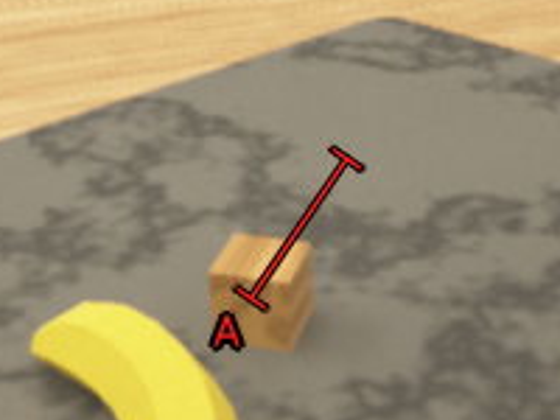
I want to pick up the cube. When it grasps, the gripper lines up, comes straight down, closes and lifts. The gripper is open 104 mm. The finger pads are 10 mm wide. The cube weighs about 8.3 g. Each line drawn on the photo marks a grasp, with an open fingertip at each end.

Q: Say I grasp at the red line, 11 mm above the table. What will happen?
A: A finger hits the cube on the way in.
